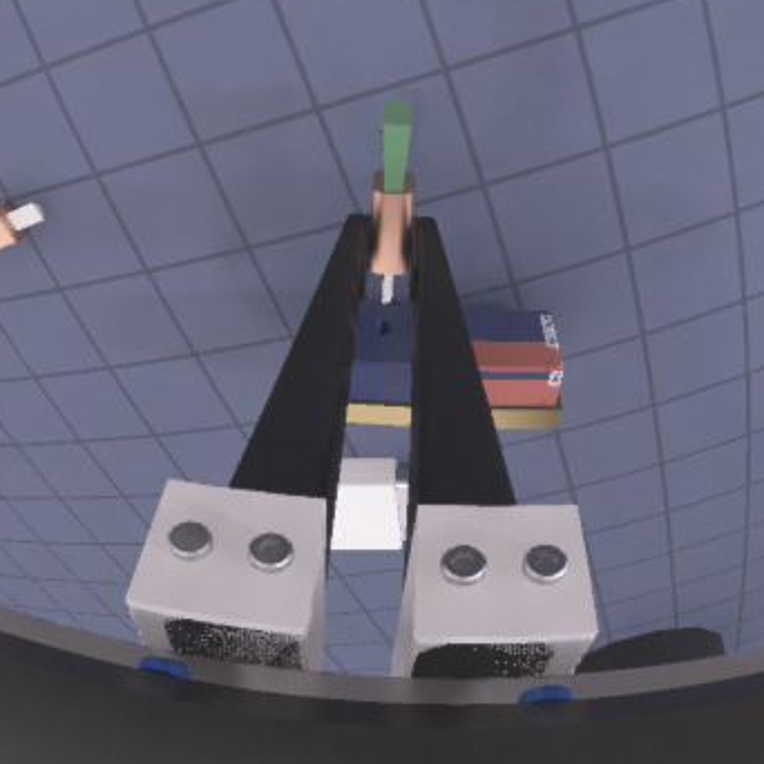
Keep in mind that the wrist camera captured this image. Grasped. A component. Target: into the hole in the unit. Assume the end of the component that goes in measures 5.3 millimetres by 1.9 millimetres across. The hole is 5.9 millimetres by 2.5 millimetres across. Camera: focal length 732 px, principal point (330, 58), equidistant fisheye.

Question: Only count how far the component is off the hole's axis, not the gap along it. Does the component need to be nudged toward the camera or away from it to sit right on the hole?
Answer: Away from it

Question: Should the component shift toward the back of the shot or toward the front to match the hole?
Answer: Toward the back

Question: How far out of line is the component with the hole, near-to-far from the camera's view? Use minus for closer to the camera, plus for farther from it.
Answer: -2.7 mm
